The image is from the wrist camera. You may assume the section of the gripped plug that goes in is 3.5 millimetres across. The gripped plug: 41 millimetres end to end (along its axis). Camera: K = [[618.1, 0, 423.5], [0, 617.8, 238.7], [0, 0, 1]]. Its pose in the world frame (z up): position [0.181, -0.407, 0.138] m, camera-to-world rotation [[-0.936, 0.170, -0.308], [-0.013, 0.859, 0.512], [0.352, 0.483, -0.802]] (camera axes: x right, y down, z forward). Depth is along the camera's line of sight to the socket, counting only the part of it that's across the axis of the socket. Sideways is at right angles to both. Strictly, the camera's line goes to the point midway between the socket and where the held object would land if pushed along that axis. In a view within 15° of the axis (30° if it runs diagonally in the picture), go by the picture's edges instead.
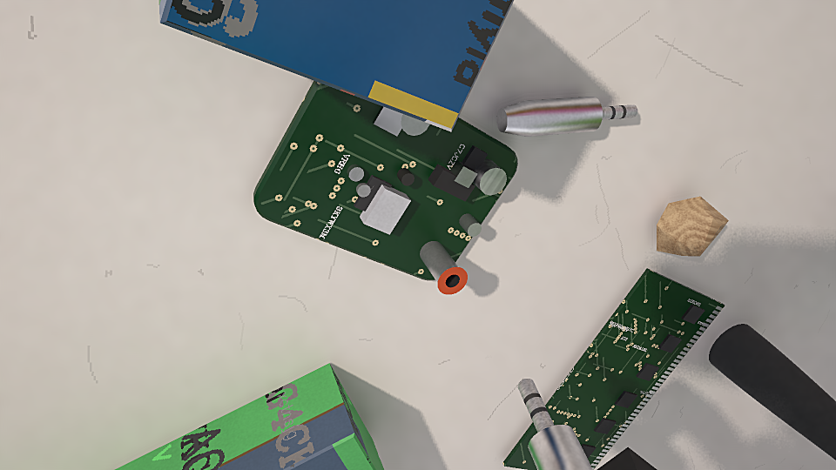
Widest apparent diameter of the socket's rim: 15 px
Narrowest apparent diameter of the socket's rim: 12 px
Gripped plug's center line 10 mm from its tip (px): x=543, y=422
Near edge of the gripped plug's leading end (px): x=522, y=379
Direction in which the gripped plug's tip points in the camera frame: [-0.24, -0.61, 0.76]
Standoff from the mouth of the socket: 38 mm
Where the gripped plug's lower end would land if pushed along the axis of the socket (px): x=452, y=283
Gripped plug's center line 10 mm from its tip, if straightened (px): x=549, y=416
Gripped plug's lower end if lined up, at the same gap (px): x=524, y=380
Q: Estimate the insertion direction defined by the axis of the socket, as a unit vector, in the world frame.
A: [0.00, 0.00, -1.00]
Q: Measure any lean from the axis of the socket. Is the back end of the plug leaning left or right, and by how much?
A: Left, 10°
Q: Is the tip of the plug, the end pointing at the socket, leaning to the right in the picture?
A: Yes
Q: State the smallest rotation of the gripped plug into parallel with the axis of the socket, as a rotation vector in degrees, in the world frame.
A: [7, -7, 0]
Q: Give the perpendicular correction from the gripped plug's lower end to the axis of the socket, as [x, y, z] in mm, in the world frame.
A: [0.1, -0.7, 0.0]
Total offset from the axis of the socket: 1 mm
